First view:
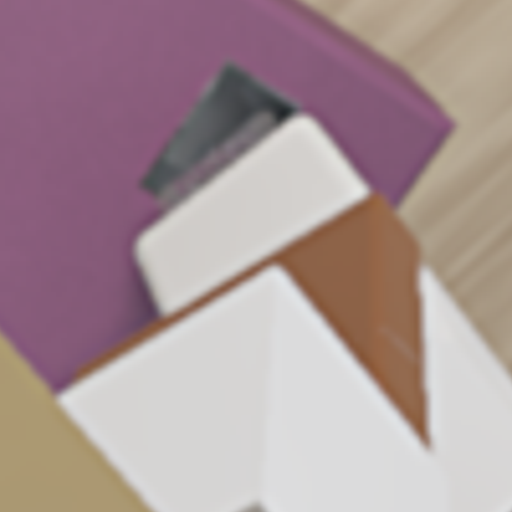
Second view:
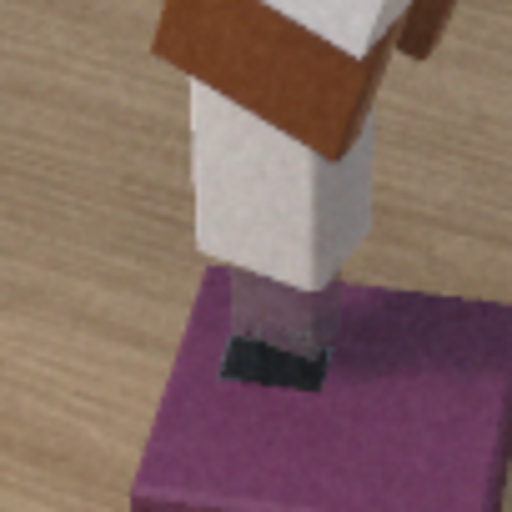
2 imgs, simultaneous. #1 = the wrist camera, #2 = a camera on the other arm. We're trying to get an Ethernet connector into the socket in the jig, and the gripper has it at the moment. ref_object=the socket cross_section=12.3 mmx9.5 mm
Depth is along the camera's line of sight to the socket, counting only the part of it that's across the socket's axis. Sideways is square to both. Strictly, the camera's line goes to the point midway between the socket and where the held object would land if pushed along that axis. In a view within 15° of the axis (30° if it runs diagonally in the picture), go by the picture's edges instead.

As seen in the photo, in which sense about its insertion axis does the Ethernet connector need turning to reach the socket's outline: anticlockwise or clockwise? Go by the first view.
anticlockwise
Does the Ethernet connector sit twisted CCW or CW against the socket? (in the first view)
It sits twisted 18° CW.
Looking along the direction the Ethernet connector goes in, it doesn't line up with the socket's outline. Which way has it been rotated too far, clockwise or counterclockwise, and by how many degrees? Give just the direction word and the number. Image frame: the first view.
clockwise 18
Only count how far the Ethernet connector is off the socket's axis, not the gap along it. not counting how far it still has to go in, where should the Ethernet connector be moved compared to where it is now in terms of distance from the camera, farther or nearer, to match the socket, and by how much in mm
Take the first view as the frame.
nearer, 1 mm
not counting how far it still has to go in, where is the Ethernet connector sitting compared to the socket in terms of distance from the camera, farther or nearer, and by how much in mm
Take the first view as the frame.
farther, 1 mm
